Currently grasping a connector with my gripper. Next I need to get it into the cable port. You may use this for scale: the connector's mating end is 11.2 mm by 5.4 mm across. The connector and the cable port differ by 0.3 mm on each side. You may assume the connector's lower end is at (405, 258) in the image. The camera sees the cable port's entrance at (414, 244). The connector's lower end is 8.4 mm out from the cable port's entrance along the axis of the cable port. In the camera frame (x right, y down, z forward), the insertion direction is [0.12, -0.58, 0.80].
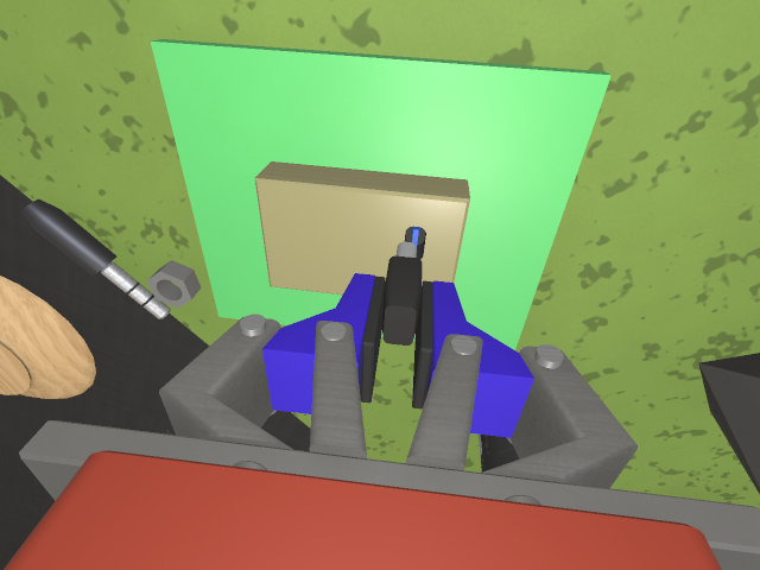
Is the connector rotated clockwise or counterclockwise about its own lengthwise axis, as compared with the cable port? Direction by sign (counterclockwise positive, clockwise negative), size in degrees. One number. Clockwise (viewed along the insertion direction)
0

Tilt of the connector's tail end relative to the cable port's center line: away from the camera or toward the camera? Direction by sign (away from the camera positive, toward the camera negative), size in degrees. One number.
-1

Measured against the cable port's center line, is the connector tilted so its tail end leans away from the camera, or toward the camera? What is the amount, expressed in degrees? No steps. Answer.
toward, 1°

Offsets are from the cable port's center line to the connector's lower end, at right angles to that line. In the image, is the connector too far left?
Yes

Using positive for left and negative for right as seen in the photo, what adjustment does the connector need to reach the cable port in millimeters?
-2.0 mm

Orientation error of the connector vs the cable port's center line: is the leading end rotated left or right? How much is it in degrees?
left, 1°

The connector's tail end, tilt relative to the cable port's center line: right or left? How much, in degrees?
right, 1°

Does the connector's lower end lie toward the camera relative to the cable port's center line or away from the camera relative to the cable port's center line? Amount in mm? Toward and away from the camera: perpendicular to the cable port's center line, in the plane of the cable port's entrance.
away, 0.2 mm
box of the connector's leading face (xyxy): [395, 241, 416, 275]
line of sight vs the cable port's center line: 30°
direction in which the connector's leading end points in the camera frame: [0.10, -0.57, 0.82]
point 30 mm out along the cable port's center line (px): (407, 306)
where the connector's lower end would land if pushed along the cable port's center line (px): (407, 244)
